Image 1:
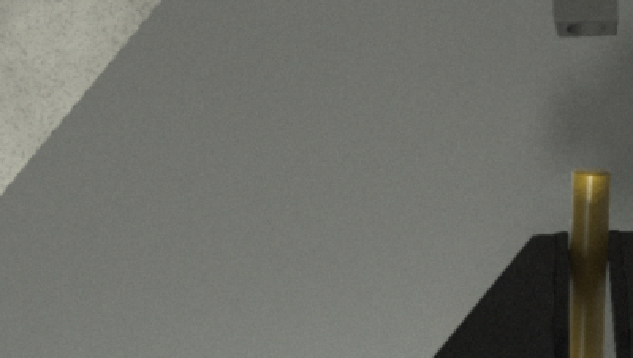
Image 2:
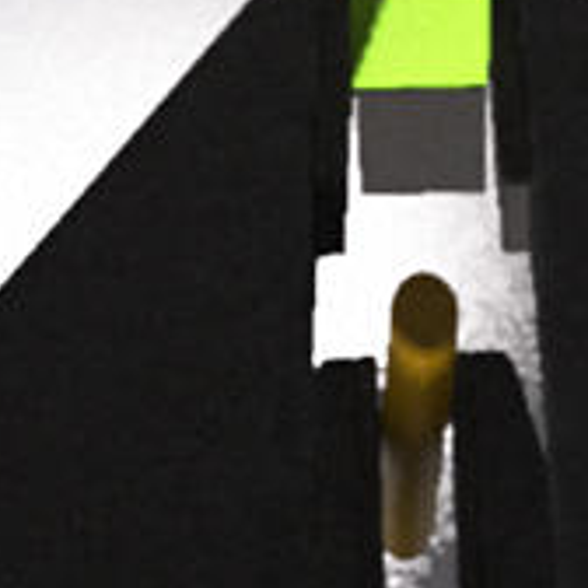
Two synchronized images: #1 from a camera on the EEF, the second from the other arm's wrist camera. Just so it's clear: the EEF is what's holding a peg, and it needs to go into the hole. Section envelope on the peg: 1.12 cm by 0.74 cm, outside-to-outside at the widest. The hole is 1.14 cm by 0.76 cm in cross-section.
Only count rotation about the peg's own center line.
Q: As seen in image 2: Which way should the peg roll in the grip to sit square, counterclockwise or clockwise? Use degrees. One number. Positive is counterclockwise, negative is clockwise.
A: 0
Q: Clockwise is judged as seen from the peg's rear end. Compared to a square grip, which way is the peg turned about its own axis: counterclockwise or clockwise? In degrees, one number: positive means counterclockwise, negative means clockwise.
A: 0
